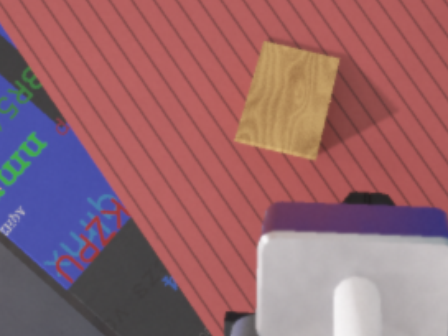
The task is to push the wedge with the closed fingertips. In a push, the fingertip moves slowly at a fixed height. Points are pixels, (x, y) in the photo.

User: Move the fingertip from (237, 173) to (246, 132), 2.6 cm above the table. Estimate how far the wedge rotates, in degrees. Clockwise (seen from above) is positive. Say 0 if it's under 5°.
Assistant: 6
